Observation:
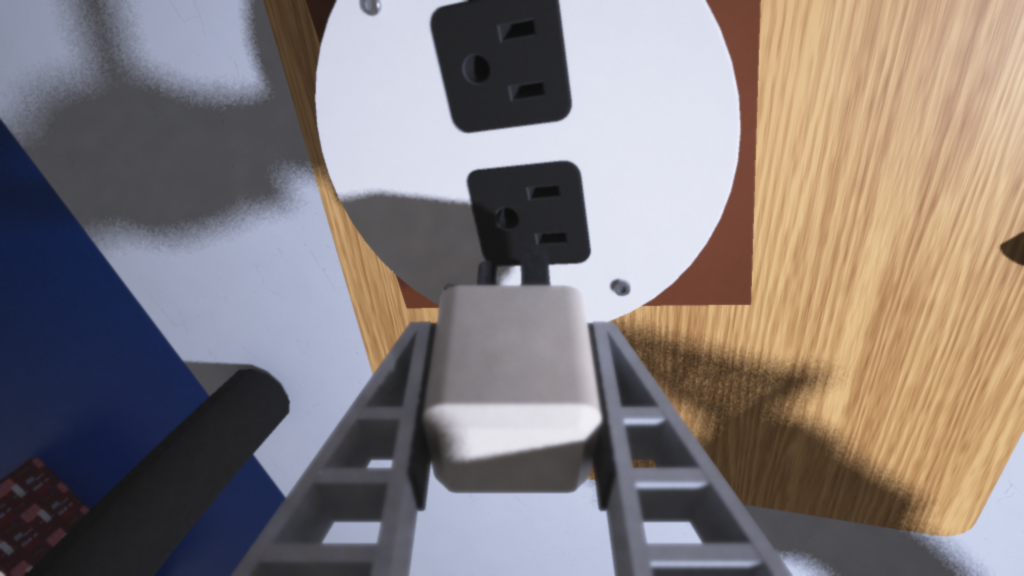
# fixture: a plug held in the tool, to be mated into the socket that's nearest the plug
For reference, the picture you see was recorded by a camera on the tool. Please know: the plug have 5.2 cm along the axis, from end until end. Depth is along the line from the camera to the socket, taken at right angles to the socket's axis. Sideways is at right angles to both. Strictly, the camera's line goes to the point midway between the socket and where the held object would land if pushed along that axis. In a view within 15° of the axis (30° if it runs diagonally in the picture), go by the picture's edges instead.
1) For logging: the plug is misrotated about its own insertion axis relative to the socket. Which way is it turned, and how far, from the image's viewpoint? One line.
clockwise 13 degrees

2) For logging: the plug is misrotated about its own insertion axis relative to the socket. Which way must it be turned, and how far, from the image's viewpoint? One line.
counterclockwise 13 degrees

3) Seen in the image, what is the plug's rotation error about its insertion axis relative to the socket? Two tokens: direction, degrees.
clockwise 13

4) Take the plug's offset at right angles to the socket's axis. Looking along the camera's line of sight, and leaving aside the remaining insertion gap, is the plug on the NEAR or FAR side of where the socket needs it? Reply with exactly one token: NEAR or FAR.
FAR

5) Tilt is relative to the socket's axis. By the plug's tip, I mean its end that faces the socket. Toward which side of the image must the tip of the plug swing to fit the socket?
Right

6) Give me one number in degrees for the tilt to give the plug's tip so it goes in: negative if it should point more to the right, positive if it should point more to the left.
-19°

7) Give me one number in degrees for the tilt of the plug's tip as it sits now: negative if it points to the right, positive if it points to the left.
+19°

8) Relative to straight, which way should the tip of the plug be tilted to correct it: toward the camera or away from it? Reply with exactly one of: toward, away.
away
